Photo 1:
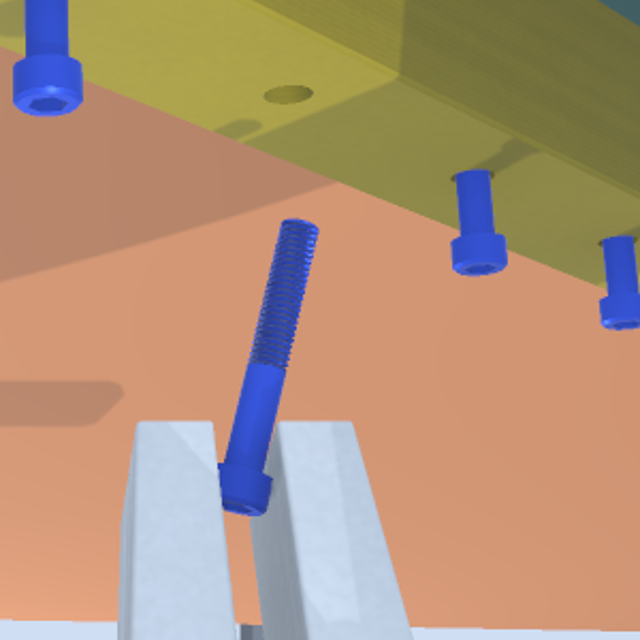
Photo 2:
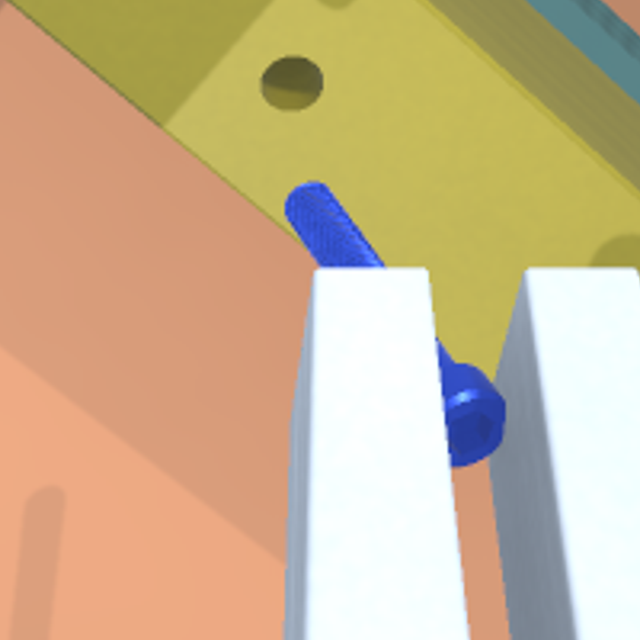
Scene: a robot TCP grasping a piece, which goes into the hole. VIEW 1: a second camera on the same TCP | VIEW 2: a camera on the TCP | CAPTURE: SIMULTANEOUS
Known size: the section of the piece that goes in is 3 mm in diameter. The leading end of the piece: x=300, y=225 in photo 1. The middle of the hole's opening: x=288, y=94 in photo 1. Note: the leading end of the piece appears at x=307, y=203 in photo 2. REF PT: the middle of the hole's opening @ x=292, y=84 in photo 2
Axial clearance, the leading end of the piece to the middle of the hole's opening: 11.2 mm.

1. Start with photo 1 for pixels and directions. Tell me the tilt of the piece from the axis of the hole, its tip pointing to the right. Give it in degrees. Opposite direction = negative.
+15
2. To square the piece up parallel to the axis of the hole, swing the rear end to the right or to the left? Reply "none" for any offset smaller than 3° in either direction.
Right
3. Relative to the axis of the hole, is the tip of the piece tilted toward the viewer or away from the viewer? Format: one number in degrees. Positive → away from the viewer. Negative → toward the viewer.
+4
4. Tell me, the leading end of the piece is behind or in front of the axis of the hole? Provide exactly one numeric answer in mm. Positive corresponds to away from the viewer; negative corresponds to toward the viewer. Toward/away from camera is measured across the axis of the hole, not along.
-1.4
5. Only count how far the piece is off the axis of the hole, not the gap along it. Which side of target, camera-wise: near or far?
Near.
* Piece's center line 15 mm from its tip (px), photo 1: x=256, y=413
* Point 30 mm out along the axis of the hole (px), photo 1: x=308, y=475
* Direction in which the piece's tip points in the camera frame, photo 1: [0.27, -0.93, 0.24]
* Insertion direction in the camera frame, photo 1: [0.00, -0.97, 0.25]
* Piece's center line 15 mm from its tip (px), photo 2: x=412, y=351
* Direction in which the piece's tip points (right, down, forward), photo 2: [-0.27, -0.49, 0.83]
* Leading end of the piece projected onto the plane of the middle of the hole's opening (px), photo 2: x=289, y=105
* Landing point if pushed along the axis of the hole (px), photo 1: x=292, y=87
